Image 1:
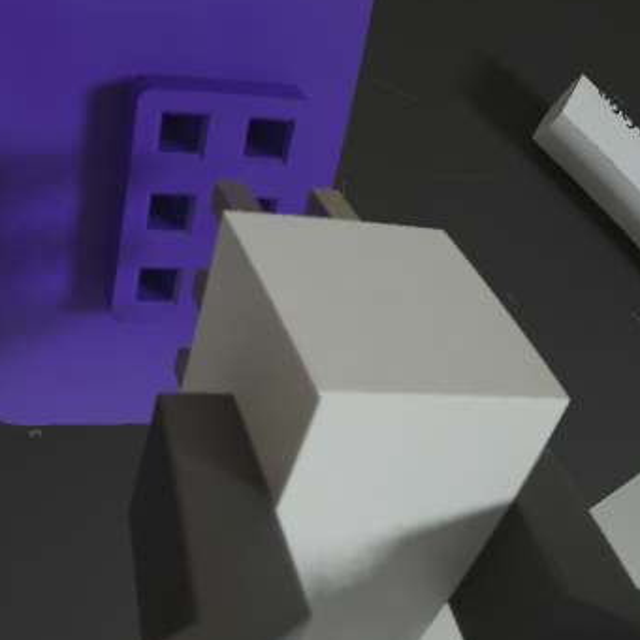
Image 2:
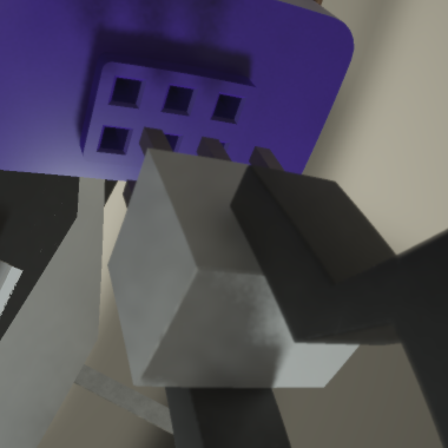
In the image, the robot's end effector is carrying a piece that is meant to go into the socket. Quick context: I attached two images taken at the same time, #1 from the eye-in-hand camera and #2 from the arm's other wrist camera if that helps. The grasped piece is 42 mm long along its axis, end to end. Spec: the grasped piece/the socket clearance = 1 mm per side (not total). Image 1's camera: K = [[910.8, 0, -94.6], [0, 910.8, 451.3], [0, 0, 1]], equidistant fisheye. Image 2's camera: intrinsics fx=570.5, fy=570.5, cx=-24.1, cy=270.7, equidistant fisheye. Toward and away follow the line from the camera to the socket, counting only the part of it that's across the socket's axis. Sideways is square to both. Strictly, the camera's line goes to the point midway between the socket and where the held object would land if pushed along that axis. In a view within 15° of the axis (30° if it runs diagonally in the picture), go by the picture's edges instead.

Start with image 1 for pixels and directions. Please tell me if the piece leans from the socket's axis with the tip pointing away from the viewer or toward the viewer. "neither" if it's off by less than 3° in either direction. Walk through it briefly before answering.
Tip at (253, 283)
30 mm back along its center line: (336, 456)
If it were straight, that would be at (336, 456)
The difference has a component of 0.0 px away from the viewer
At about 6.4 px/mm, that's 0.0 / 6.4 = 0.0 mm
Its rear end leans asin(0.0 / 30) = 0° that way
So: neither

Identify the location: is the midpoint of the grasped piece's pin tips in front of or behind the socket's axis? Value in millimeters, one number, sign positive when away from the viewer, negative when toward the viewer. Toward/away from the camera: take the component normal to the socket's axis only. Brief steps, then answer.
Image 1: tip at (253, 283), socket at (210, 216)
Image 2: tip at (197, 170), socket at (172, 123)
Let g be the gap along the axis, d the offset away from image 1's camera, and s the offset to the right in image 1
s ≈ 0.8 mm
In image 1 it looks 9.6 mm out along the axis: 0.56 g + 0.83 d = 9.6
In image 2 it looks 0.0 mm across the axis (right is positive): -0.99 d - 0.12 s = 0.0
Solving: g = 17.3 mm, d = -0.1 mm
So: -0.1

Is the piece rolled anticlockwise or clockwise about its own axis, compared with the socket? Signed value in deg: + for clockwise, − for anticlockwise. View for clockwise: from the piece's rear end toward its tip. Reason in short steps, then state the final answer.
Across its tip, its midline runs from (193, 280) to (309, 286)
Matched to the socket, that would run from (193, 282) to (309, 285)
So it's rolled about 1° clockwise
So: 1

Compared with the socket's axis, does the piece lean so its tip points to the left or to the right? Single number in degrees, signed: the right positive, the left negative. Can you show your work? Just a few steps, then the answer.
Tip at (253, 283)
30 mm back along its center line: (336, 456)
If it were straight, that would be at (336, 456)
The difference has a component of 0.0 px to the right
At about 9.86 px/mm, that's 0.0 / 9.86 = 0.0 mm
Its rear end leans asin(0.0 / 30) = 0° that way
So: 0

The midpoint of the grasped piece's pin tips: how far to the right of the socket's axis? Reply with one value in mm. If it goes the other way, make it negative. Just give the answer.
0.8

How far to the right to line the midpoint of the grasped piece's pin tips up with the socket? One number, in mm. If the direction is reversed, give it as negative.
-0.8
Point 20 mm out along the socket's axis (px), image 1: (254, 300)
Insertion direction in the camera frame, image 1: [0.00, -0.70, 0.72]
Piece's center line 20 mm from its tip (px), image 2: (230, 237)
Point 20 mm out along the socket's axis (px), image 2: (199, 176)
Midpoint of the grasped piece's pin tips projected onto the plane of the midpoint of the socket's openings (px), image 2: (173, 126)
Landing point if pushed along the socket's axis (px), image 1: (215, 213)

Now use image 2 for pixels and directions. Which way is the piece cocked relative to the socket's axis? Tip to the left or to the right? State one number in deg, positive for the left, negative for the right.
0

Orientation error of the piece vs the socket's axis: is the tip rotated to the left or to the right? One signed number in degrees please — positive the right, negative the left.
0
